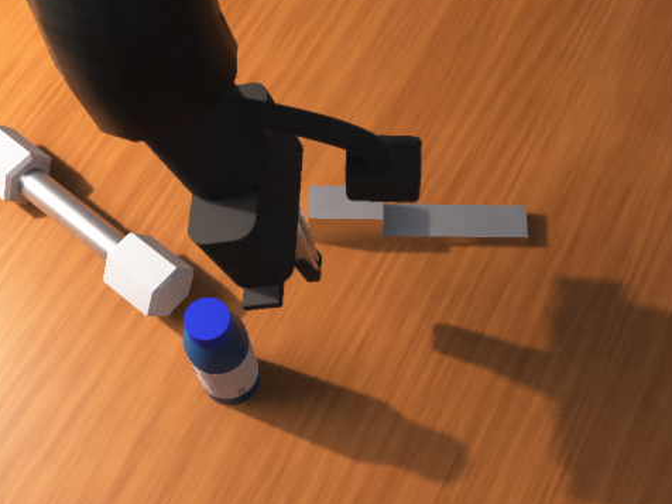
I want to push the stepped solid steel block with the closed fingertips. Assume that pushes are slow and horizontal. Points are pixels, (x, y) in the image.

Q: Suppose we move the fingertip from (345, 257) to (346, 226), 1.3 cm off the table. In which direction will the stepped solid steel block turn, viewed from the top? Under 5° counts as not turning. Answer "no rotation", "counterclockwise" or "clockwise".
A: clockwise
